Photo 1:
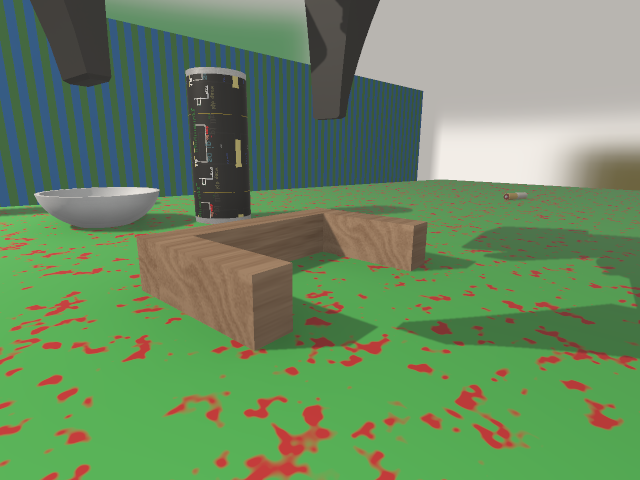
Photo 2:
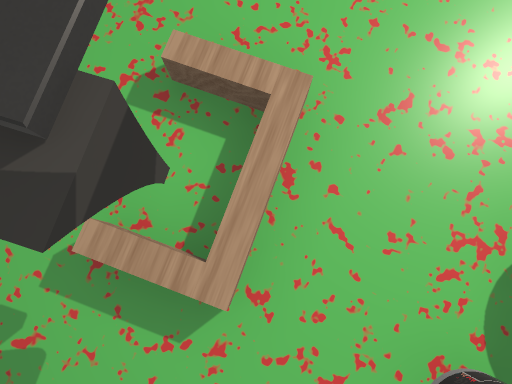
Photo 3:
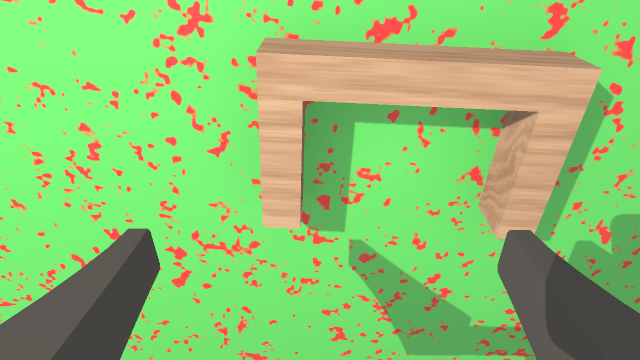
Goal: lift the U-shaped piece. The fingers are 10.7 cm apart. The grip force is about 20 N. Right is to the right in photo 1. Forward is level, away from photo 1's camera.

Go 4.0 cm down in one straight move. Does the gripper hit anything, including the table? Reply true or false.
false
